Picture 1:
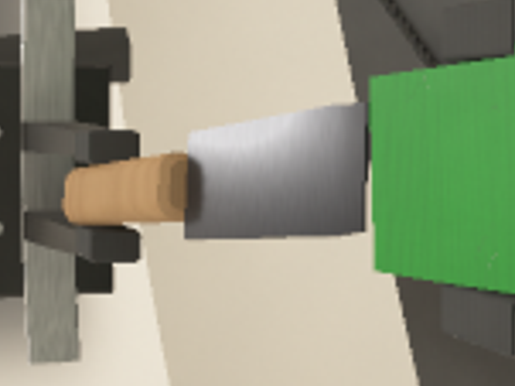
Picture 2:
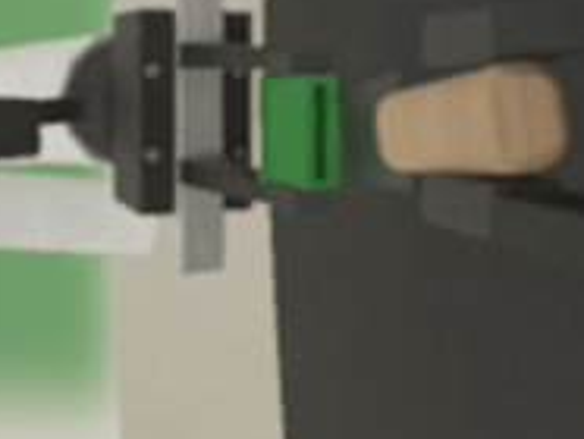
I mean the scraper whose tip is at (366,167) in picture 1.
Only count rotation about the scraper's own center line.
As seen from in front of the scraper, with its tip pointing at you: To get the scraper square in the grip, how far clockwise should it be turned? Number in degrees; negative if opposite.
-6.8

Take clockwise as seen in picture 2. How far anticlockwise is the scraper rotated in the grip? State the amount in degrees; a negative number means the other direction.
6.8

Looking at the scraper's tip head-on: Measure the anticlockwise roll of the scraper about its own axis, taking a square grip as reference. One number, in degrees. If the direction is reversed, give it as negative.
-6.8

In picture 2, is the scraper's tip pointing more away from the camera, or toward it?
Away

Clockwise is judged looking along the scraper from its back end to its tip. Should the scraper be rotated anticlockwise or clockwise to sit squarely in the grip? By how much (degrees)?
6.8 degrees clockwise
